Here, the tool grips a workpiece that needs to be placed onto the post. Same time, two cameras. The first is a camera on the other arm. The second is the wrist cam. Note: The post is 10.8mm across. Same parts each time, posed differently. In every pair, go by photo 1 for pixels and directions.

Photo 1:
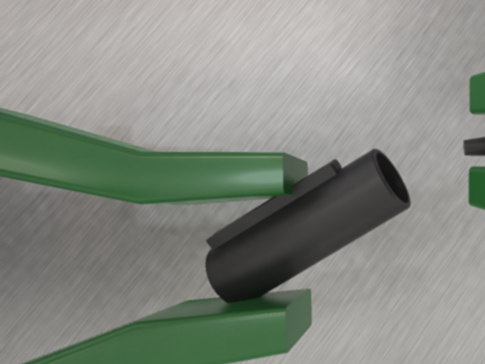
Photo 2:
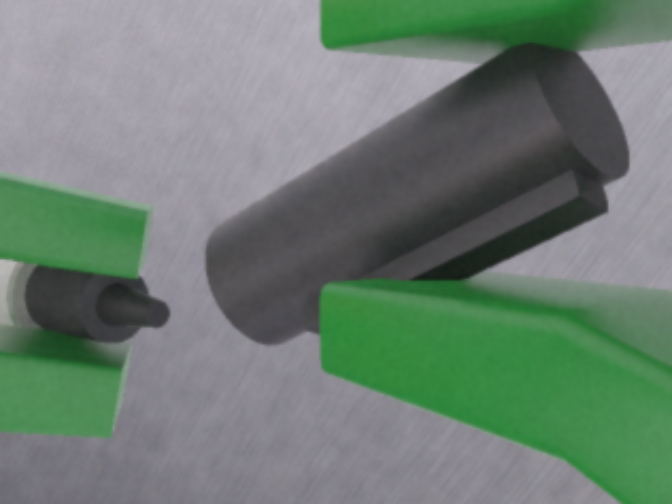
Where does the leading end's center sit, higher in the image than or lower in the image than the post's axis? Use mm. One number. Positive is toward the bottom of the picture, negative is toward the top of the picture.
5.1
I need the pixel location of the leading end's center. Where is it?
(392, 177)
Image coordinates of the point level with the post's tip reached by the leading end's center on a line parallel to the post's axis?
(464, 172)

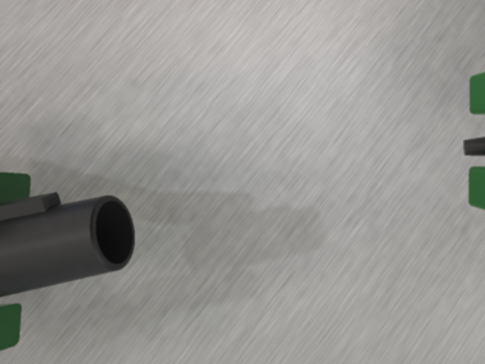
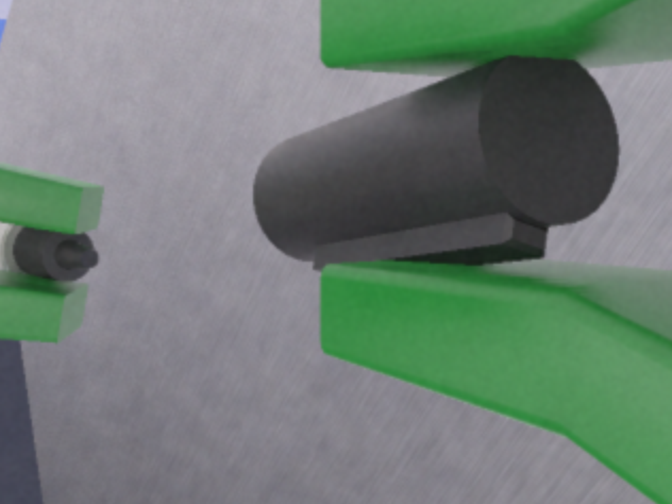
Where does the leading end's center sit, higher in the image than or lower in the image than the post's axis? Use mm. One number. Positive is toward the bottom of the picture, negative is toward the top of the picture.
11.4
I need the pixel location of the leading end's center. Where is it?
(115, 232)
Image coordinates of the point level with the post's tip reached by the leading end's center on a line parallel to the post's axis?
(468, 203)

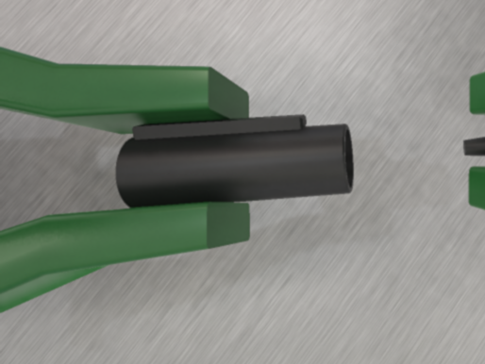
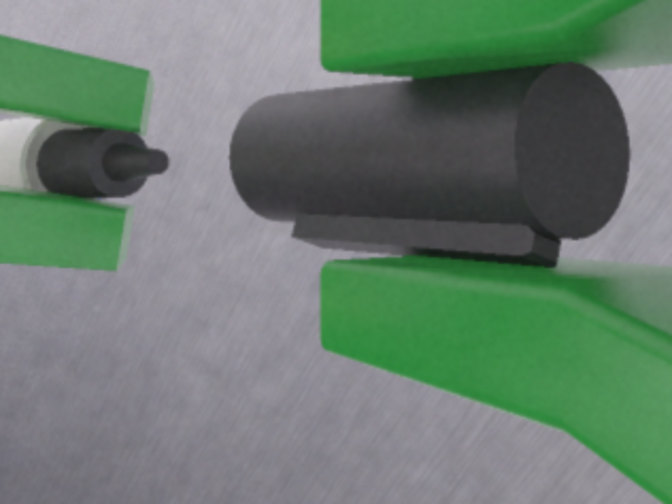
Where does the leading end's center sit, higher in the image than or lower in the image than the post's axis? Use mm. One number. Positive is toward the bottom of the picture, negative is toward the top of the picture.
0.5
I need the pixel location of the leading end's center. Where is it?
(349, 158)
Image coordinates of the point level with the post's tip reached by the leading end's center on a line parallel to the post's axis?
(462, 150)

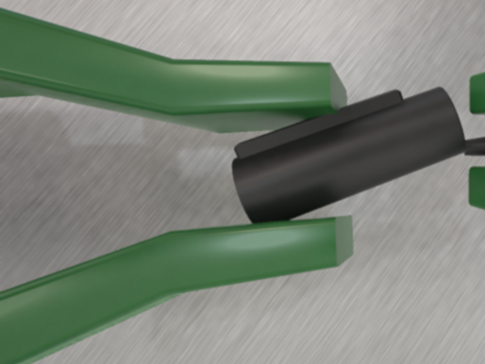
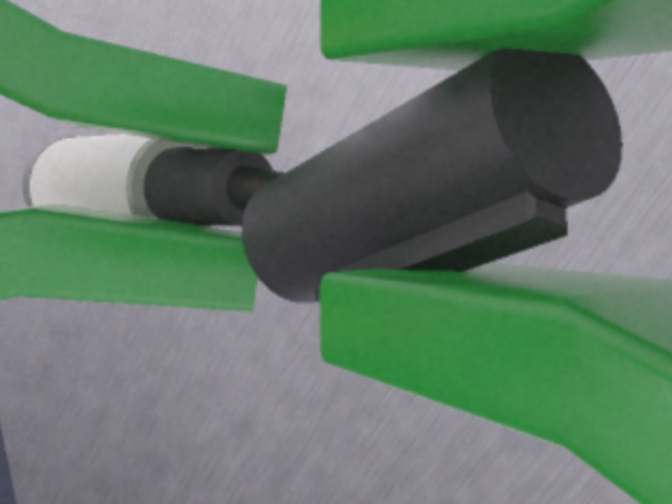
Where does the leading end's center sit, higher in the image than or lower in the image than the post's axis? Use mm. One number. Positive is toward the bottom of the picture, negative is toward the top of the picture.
-6.0
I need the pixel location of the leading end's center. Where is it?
(452, 119)
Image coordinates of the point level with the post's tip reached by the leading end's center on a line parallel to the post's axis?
(462, 118)

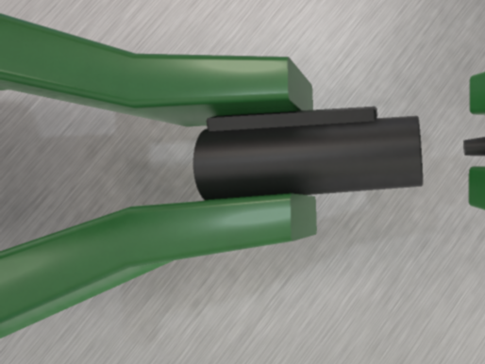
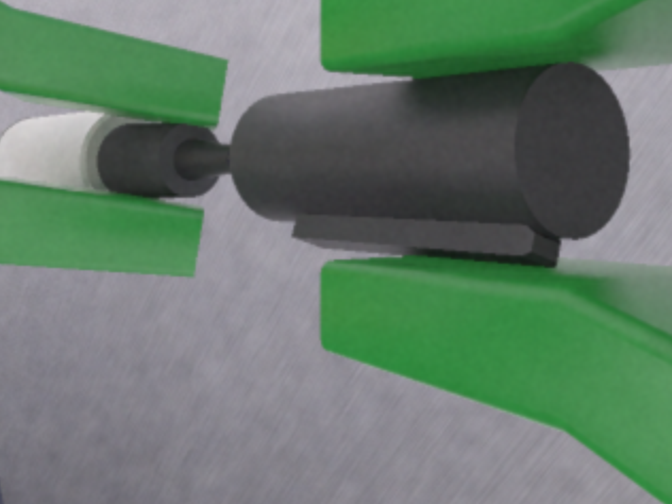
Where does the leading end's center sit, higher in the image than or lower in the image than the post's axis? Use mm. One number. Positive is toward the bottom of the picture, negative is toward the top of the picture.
0.0
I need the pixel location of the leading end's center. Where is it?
(420, 150)
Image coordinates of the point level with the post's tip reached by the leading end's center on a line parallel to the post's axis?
(464, 147)
